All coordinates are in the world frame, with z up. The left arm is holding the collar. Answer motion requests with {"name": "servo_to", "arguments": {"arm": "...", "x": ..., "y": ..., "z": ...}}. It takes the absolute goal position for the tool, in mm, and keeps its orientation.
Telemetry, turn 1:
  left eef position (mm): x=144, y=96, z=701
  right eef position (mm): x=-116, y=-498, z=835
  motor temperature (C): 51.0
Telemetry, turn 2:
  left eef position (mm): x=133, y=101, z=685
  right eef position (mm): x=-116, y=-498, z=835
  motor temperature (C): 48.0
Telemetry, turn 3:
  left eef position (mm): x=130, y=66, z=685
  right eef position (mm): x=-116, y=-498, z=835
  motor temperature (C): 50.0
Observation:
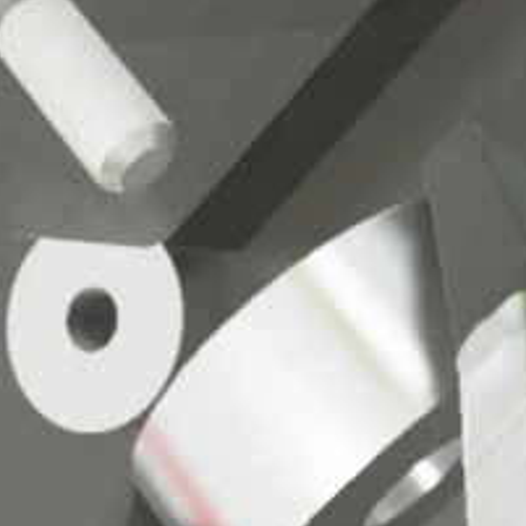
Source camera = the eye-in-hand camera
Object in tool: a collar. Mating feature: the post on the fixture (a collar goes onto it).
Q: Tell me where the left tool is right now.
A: x=130, y=66, z=685
